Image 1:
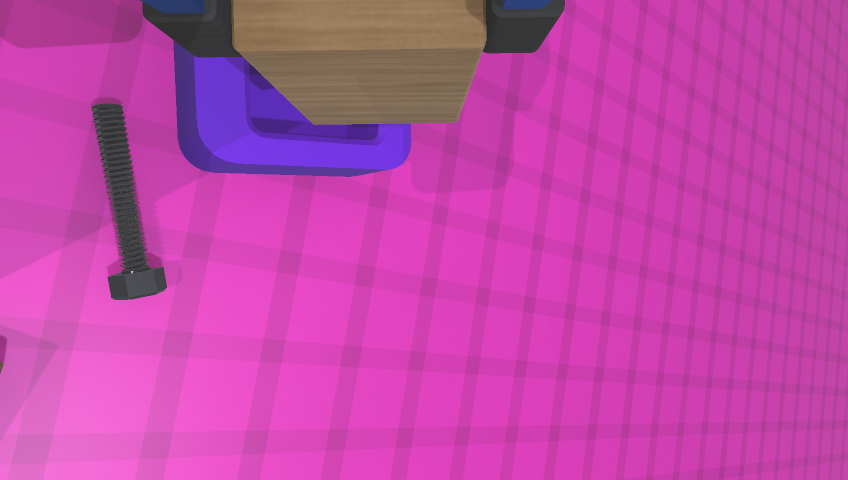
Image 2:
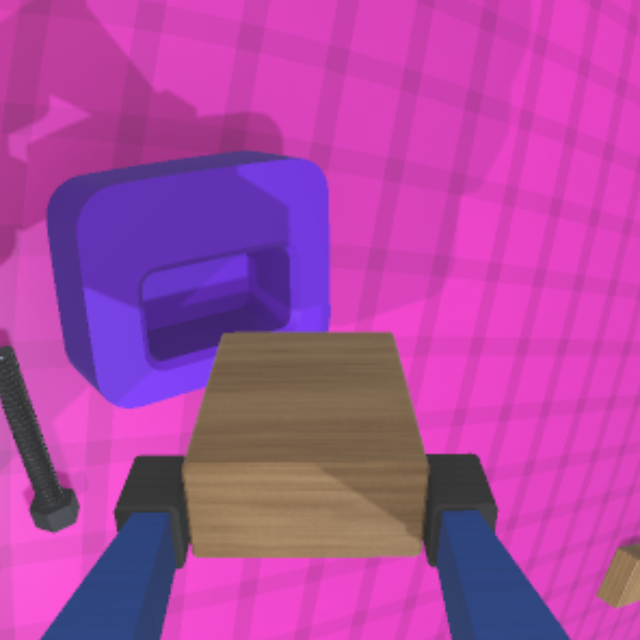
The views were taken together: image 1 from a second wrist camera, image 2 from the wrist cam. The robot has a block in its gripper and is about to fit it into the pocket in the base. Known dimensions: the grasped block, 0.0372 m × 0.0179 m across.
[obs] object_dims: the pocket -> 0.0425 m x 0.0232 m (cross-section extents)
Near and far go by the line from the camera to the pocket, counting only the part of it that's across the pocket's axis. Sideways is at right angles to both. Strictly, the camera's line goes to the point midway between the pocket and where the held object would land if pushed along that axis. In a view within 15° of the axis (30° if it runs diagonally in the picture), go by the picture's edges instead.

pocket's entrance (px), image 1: [321, 97]
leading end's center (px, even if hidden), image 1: [384, 88]
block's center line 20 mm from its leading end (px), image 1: [377, 63]
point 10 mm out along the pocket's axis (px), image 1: [335, 90]
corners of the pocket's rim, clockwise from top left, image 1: [250, 48], [379, 70], [381, 140], [253, 130]
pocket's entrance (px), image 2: [224, 304]
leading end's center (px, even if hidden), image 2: [308, 368]
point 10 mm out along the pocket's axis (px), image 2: [244, 314]
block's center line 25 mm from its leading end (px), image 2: [307, 421]
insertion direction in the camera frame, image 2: [-0.58, -0.39, 0.71]
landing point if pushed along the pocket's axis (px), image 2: [227, 323]
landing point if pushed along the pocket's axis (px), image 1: [322, 115]

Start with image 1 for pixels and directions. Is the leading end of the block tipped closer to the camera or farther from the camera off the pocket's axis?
farther

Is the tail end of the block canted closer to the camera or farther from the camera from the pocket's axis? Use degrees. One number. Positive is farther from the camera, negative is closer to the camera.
-31.6

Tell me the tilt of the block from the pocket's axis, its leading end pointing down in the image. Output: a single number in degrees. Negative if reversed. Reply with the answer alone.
15.9

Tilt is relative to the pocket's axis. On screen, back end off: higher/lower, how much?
Higher, 15.9°

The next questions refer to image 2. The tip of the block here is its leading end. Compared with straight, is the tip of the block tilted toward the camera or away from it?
The tip is tilted 29.3° away from the camera.

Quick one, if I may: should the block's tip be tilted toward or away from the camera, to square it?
Toward
